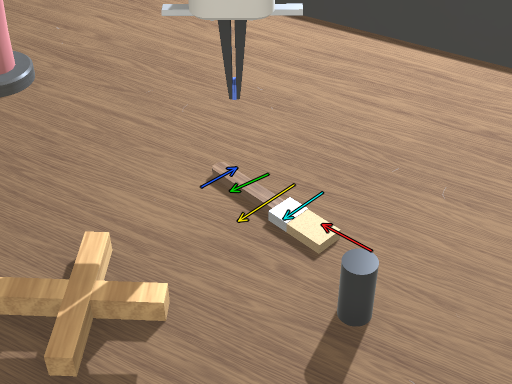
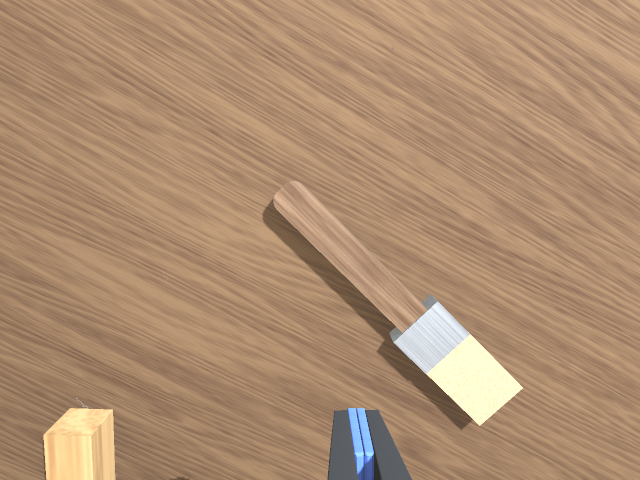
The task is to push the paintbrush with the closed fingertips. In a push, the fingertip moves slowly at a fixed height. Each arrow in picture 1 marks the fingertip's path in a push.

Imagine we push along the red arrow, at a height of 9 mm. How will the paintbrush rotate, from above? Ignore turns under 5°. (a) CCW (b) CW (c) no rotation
c

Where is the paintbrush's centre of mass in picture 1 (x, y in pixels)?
(276, 207)
